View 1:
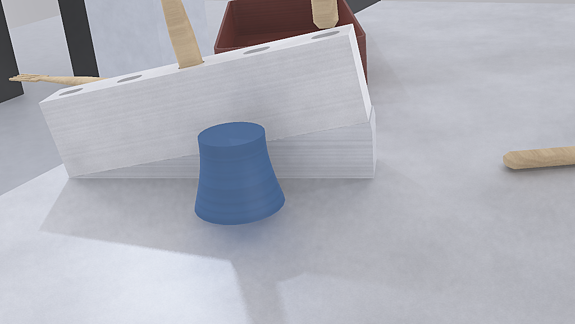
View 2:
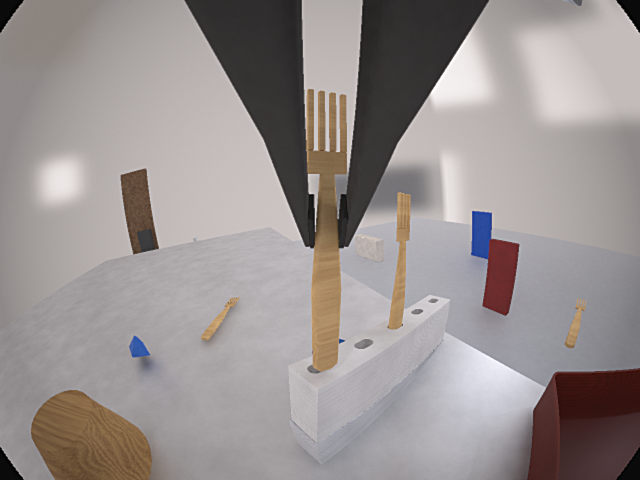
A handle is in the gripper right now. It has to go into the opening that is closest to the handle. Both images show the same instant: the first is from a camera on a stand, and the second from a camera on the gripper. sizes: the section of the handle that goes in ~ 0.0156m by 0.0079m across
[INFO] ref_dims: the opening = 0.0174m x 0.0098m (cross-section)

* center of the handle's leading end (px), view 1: (326, 27)
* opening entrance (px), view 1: (325, 35)
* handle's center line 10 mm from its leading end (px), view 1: (324, 10)
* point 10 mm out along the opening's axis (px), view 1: (321, 18)
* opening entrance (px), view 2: (319, 366)
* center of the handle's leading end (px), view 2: (325, 367)
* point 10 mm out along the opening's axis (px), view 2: (320, 353)
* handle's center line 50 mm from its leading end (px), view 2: (326, 296)
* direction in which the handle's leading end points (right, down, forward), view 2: [0.00, 0.97, 0.26]
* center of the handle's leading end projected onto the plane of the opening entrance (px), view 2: (325, 371)
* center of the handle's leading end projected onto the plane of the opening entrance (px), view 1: (327, 32)
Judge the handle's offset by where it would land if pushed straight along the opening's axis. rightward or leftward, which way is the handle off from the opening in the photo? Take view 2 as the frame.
rightward
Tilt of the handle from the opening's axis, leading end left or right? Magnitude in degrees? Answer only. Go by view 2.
right, 1°
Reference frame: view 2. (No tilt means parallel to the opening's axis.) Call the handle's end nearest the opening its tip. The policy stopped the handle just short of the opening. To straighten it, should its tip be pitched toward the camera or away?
Its tip should be pitched toward the camera.
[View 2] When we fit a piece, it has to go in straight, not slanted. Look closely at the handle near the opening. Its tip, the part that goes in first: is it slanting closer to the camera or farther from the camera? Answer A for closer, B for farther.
B
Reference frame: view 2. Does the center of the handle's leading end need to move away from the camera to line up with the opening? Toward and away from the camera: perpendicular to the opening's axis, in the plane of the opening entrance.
yes
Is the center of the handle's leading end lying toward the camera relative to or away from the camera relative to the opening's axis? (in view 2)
toward
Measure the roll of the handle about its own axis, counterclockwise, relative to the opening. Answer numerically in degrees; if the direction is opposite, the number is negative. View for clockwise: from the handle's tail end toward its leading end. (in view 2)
-16
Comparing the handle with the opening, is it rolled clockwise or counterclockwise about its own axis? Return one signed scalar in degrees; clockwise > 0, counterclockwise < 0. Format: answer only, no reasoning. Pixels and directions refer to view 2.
16
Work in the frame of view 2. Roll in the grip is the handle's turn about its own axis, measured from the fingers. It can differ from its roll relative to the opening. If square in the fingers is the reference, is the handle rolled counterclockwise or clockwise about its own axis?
counterclockwise
